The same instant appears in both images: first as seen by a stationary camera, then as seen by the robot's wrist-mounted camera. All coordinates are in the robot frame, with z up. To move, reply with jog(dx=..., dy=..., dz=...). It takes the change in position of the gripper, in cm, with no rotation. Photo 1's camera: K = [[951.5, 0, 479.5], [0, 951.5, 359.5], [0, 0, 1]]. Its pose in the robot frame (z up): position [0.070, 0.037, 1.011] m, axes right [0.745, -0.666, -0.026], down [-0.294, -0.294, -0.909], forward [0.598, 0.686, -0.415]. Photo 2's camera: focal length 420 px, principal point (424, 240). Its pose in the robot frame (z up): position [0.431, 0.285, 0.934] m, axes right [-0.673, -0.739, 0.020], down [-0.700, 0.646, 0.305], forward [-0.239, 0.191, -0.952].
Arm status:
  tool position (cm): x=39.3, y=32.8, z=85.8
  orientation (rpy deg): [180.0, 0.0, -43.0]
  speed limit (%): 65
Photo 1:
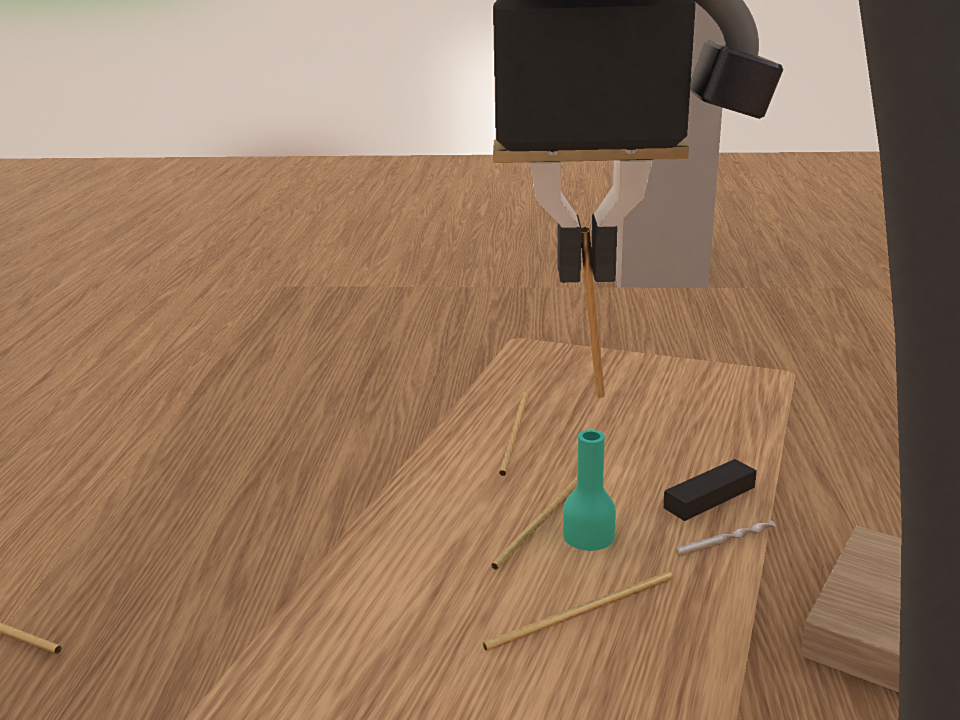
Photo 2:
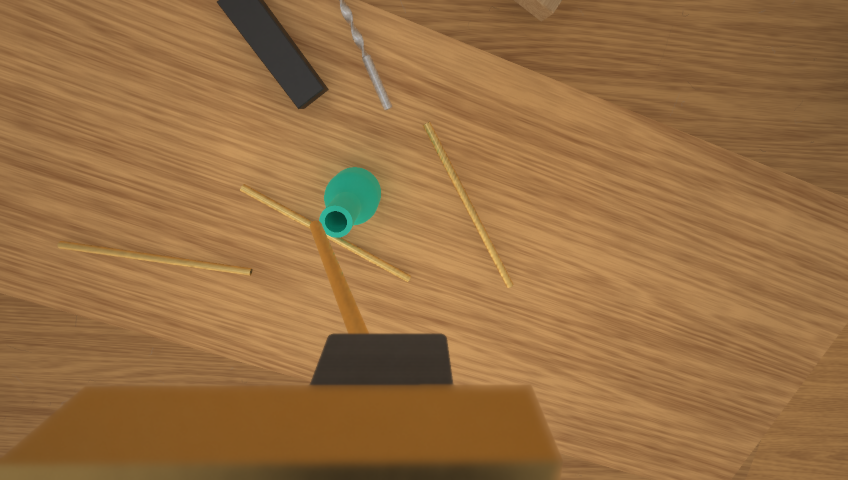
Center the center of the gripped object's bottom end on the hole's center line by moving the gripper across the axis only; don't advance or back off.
jog(dx=-0.6, dy=0.1, dz=0.0)
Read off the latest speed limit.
65%
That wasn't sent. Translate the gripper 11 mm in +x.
jog(dx=1.1, dy=0.0, dz=0.0)
